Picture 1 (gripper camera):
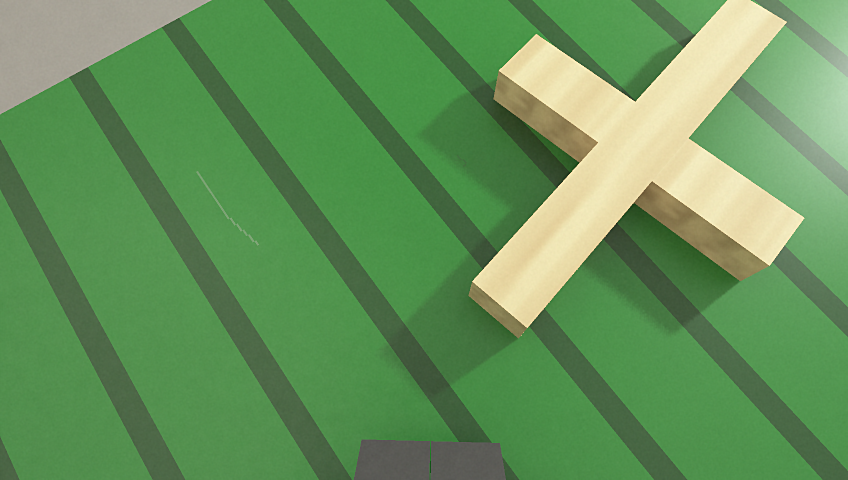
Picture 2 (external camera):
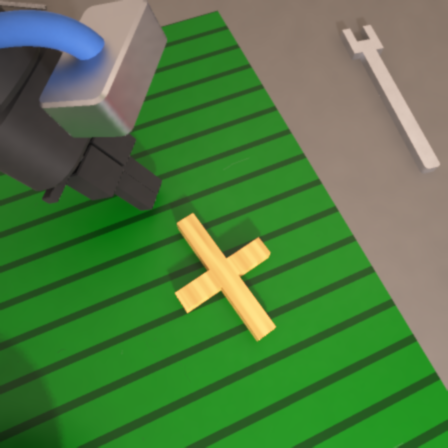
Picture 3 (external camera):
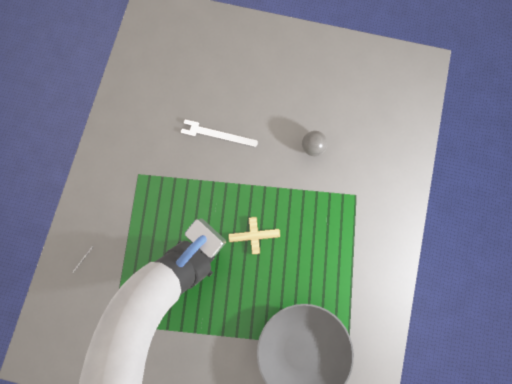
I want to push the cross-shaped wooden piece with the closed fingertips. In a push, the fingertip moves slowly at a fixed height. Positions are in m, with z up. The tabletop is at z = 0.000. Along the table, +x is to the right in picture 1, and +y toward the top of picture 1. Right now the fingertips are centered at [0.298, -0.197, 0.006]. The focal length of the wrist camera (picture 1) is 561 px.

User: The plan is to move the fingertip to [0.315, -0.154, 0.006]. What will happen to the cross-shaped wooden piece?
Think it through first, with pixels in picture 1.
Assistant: The push goes from [430, 463] to [506, 249].
In picture 1, it goes mostly up.
The center of mass is at [634, 153].
The push's line passes left of the center of mass.
Pushing up, left of the center of mass, turns it clockwise.
Answer: It slides, and turns clockwise by about 10° (seen from above).
